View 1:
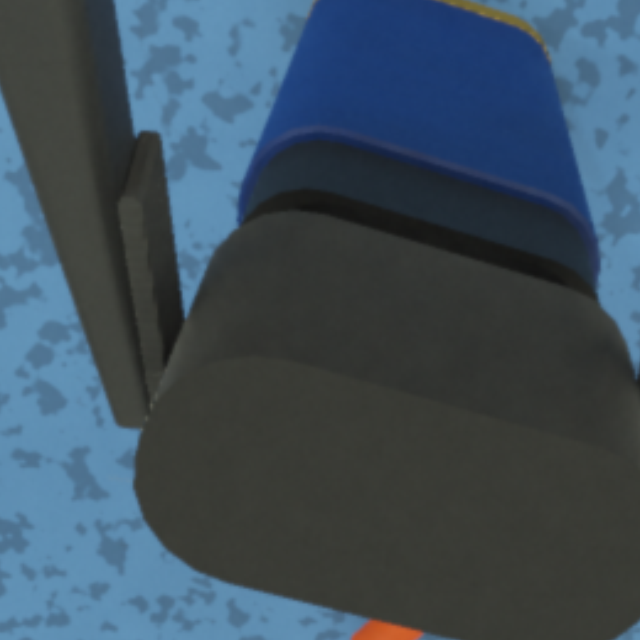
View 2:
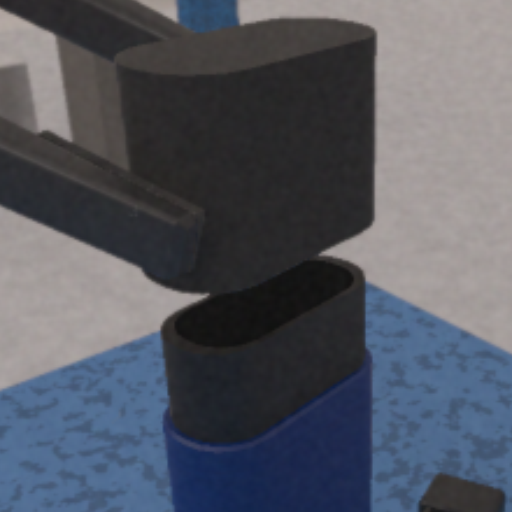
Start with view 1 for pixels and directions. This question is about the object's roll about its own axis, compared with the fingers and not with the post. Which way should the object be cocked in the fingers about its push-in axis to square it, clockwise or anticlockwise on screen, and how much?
anticlockwise, 15°

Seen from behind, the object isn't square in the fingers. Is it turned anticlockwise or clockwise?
clockwise
